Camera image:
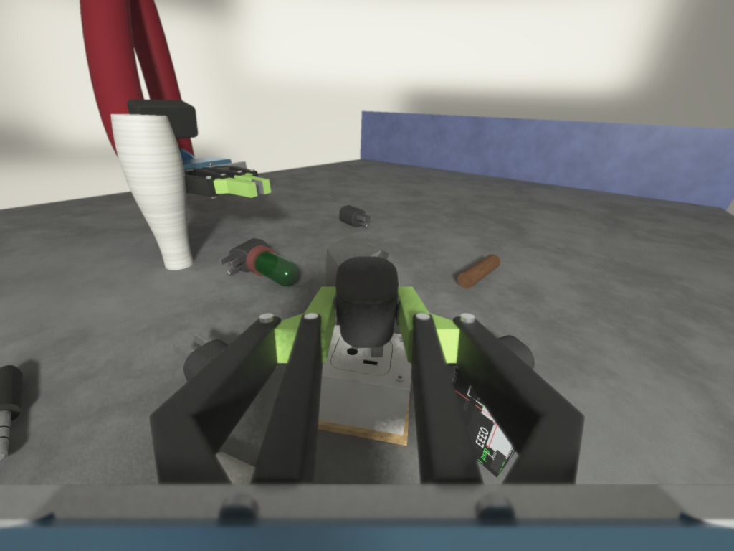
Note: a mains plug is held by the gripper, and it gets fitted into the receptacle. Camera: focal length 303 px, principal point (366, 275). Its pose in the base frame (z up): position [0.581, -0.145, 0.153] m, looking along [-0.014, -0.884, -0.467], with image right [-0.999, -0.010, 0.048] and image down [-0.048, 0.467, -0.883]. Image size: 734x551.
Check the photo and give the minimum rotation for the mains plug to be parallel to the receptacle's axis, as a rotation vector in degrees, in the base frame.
[17, -3, 0]
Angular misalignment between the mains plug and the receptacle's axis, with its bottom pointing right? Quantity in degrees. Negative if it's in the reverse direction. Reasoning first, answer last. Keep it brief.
Bottom at (367, 345)
50 mm back along its center line: (367, 281)
If it were straight, that would be at (372, 261)
The difference has a component of 4.1 px left
At about 2.26 px/mm, that's 4.1 / 2.26 = 1.8 mm
Its upper end leans asin(1.8 / 50) = 2° that way, so its bottom points right
Answer: 2
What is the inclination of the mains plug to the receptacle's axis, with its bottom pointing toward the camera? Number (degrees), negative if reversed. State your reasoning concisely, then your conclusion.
If it were straight, the mains plug would be seen about 49° from end-on
It's seen about 32° from end-on
Its upper end leans 49 - 32 = 17° toward the camera, so its bottom points away from the camera
Answer: -17
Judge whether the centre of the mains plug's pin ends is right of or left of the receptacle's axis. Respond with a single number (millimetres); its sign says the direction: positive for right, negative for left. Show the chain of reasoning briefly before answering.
Bottom at (367, 345), receptacle at (362, 352)
Gap along the axis ≈ 5.2 mm
Pushed straight in, it lands at (366, 353)
Its miss has a component of 3.6 px right
Scale that way ≈ 1.83 px/mm
Offset = 3.6 / 1.83 = 2.0 mm
Answer: 2.0
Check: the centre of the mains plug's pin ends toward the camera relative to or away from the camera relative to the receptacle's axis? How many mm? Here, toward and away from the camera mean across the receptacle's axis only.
Toward, 0.2 mm
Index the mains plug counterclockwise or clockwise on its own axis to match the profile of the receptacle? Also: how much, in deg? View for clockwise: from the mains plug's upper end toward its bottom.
Clockwise, 10 degrees
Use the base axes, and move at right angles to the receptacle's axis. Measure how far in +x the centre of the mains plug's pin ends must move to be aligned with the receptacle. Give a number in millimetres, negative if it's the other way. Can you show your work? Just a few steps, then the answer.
Move right ≈ -2.0 mm, along [-1.00, 0.02, 0.00]
Move away from the camera ≈ 0.2 mm, along [-0.02, -1.00, 0.00]
x: -2.0 × -1.0 + 0.2 × -0.02 = 2.0 mm
Answer: 2.0
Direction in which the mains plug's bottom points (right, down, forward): [0.00, 0.71, 0.71]
